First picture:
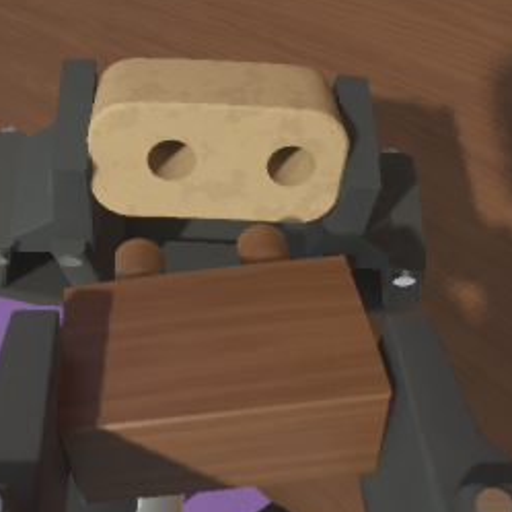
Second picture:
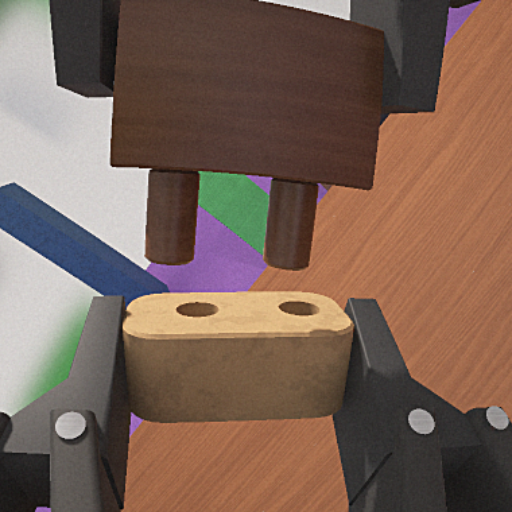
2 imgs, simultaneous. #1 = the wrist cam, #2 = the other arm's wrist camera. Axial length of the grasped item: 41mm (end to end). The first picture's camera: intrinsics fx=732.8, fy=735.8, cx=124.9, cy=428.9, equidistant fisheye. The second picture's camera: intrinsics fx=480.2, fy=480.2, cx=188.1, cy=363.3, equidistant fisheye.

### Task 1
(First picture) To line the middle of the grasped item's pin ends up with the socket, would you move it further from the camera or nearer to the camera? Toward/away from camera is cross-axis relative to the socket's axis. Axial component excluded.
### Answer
Nearer
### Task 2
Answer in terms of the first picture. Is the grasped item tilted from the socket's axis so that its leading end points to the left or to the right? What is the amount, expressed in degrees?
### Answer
5° left
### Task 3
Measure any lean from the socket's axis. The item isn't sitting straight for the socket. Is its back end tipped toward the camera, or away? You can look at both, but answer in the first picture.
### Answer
Toward
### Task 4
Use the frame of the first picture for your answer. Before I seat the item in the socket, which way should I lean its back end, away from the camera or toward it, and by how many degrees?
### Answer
Away from the camera, by 2 degrees.
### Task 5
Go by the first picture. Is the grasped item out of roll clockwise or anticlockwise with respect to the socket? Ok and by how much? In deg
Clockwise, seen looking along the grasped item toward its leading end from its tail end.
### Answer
8° anticlockwise
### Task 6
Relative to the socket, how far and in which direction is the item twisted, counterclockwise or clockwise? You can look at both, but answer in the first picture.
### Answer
It's twisted 8° counterclockwise.
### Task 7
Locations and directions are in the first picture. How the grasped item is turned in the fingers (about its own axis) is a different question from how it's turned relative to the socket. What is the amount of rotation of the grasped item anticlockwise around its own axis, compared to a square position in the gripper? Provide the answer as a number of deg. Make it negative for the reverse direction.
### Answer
+8
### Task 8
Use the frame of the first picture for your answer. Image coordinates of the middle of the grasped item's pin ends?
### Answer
(199, 248)
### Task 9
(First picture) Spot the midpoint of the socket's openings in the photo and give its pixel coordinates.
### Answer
(231, 163)
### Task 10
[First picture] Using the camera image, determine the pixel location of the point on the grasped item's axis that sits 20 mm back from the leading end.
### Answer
(212, 335)
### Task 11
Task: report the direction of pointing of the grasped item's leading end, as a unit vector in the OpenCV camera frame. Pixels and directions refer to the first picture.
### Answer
[-0.02, -0.78, 0.62]
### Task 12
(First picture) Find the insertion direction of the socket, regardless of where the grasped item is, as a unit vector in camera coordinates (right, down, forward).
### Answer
[0.06, -0.80, 0.59]
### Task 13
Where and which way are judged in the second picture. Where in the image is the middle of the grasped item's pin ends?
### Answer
(229, 262)
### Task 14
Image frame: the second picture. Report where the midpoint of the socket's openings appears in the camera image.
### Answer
(249, 308)
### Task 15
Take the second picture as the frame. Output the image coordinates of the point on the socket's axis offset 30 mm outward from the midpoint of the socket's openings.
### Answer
(253, 147)
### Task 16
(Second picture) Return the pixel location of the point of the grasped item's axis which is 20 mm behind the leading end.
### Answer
(239, 139)
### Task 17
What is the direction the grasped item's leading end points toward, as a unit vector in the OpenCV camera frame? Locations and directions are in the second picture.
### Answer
[-0.07, 0.91, 0.41]
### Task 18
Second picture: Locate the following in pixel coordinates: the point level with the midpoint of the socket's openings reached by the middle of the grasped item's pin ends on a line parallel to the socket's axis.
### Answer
(227, 327)
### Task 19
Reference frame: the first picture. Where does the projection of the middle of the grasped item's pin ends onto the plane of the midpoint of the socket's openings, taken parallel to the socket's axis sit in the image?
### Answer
(199, 206)
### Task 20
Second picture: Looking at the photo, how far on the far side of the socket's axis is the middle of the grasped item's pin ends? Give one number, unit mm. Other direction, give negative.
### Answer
-9.7
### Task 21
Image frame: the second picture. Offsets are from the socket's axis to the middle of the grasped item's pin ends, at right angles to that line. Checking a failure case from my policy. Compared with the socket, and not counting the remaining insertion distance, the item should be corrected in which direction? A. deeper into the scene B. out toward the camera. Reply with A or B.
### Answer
A
